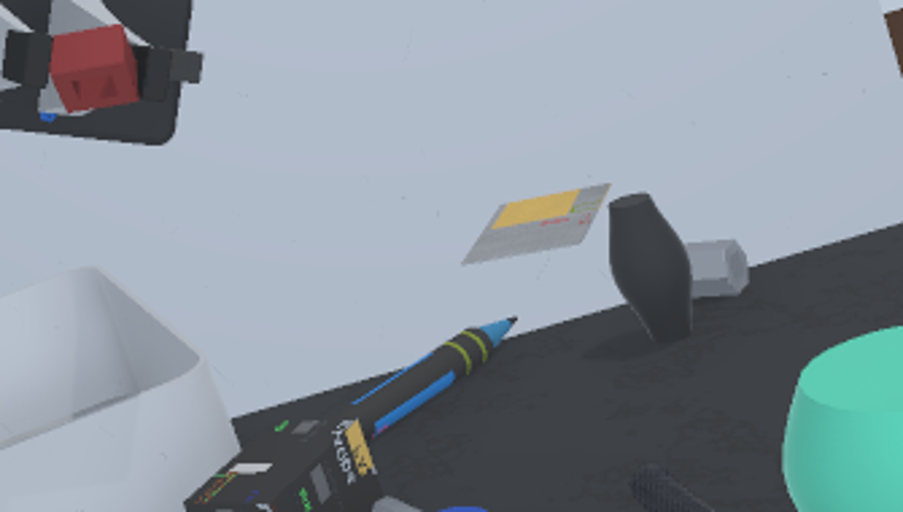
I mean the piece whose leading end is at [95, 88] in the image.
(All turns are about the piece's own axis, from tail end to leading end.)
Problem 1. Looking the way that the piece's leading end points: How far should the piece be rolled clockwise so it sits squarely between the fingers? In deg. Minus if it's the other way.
-28

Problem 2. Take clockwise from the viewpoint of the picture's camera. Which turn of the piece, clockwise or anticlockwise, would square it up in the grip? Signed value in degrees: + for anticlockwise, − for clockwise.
-28
